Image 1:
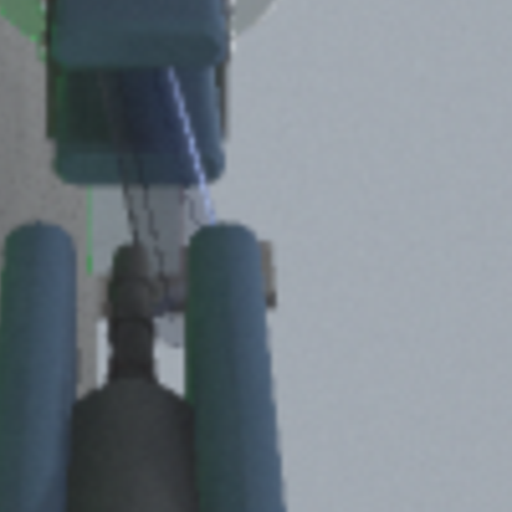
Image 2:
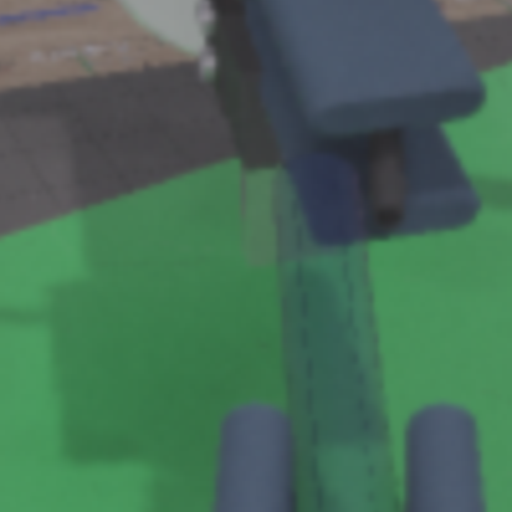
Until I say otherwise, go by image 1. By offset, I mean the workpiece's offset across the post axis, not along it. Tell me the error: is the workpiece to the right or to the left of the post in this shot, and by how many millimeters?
To the right, 6.1 millimeters

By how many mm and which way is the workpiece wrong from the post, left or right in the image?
6.1 mm right

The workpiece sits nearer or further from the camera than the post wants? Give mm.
Further, 8.3 mm.

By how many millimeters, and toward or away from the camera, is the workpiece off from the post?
8.3 mm away from the camera.

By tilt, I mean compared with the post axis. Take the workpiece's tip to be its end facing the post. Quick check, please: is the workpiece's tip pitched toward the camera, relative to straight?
No

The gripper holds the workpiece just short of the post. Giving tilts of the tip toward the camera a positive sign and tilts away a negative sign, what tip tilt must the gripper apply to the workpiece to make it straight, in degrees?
+5°

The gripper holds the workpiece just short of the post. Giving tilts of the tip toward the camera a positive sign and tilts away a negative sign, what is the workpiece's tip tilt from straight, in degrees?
-5°

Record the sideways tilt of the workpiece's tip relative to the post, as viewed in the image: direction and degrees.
Right, 7°

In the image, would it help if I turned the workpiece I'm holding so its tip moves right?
No
